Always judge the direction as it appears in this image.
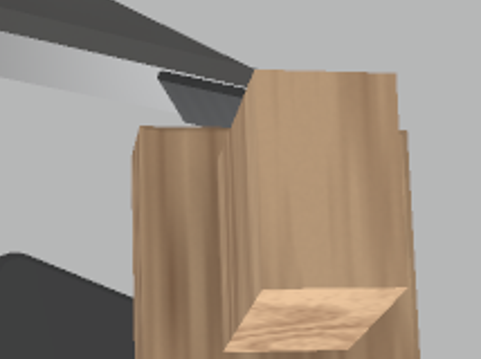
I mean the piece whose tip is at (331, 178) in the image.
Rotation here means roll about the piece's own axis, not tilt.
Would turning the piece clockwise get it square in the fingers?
yes
